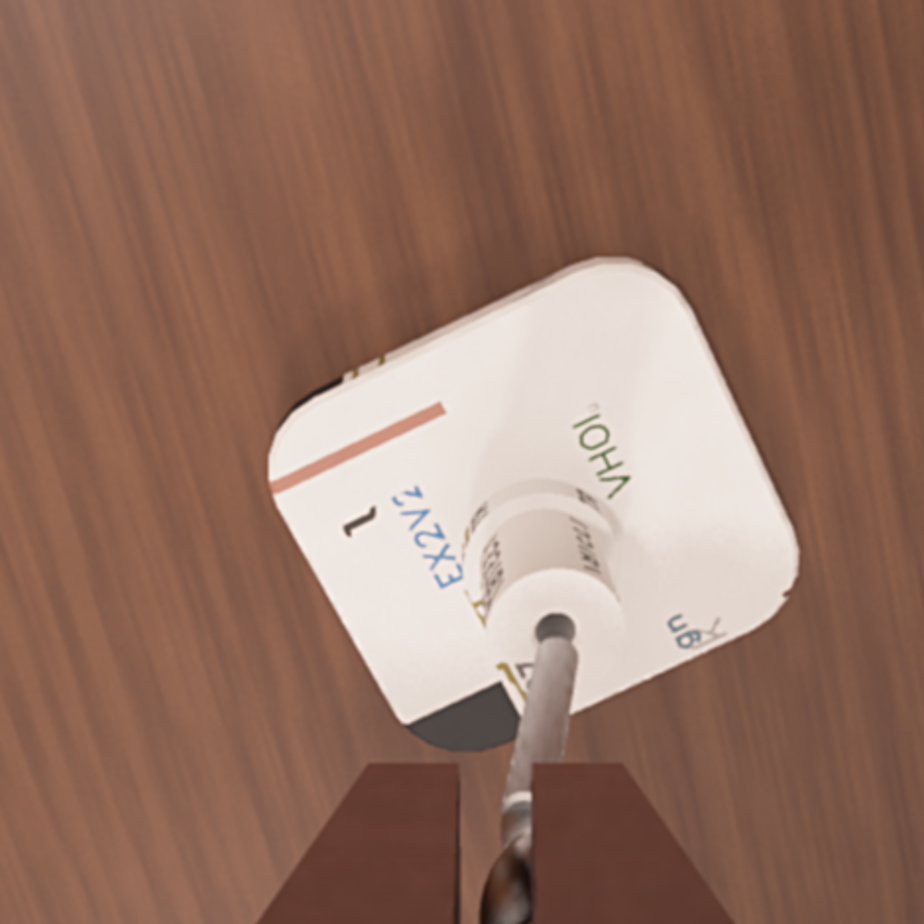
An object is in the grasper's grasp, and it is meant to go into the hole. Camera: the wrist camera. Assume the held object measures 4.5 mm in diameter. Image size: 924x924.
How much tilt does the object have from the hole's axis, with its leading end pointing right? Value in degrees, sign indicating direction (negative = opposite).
12
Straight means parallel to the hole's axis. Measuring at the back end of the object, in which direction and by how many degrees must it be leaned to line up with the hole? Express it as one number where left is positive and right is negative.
-12°
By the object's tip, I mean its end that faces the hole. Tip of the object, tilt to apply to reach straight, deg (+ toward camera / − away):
3°
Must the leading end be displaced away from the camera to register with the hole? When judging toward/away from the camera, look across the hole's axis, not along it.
Yes
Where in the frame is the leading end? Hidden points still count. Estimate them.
(557, 655)
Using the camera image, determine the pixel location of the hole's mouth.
(556, 633)
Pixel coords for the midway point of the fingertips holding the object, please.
(495, 841)
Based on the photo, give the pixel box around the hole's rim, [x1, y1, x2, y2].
[535, 614, 577, 652]
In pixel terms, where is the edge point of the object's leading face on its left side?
(541, 656)
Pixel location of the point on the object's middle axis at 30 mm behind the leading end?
(521, 842)
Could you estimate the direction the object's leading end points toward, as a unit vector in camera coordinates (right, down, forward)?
[0.15, -0.21, 0.97]
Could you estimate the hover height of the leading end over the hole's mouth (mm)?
9 mm
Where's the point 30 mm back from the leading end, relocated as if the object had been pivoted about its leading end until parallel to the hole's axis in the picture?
(597, 847)
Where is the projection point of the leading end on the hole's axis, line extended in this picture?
(565, 678)
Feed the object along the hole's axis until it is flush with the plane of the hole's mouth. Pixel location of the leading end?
(549, 611)
